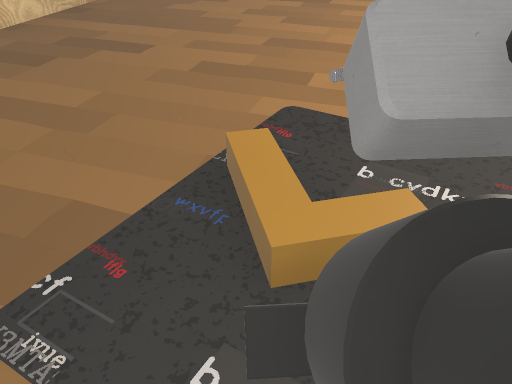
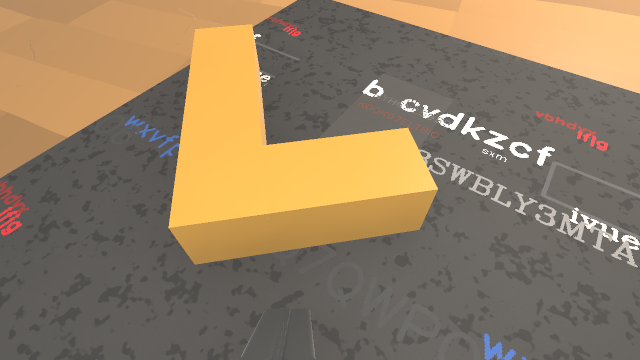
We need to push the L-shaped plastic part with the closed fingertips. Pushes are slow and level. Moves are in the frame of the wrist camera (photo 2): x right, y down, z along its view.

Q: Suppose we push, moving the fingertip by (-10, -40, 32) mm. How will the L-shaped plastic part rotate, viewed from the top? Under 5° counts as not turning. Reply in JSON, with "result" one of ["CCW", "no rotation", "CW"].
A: {"result": "no rotation"}

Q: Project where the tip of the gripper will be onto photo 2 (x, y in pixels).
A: (269, 191)

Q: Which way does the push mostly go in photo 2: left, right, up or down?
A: up

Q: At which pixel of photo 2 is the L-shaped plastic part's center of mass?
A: (260, 140)
